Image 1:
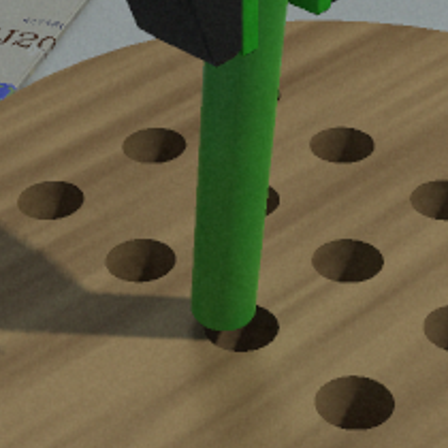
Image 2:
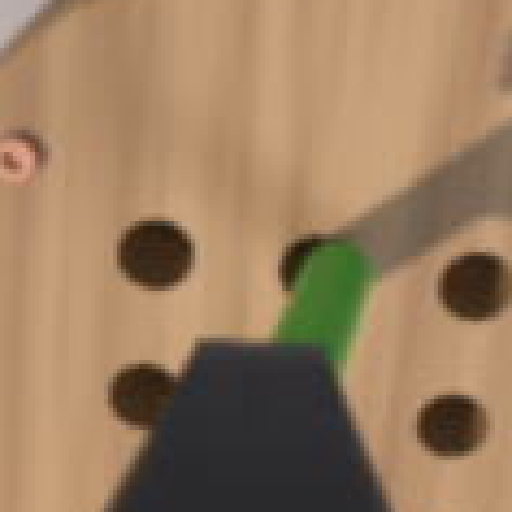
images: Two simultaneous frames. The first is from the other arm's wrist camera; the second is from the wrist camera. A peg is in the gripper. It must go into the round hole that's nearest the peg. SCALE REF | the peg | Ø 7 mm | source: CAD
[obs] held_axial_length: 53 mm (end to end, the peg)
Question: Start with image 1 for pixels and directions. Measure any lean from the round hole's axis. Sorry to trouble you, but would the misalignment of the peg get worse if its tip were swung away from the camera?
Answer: Yes

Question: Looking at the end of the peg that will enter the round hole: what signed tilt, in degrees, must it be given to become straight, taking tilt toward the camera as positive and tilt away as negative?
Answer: 9.5°

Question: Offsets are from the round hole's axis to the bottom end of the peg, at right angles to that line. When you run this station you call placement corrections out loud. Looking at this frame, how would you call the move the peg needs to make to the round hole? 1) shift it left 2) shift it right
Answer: 2

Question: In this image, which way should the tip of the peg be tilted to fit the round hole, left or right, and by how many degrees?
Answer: Right, 3.9 degrees

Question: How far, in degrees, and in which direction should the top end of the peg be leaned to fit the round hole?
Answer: 3.9° to the left

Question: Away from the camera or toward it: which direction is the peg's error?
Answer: Away from the camera.

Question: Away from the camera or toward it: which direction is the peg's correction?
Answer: Toward the camera.
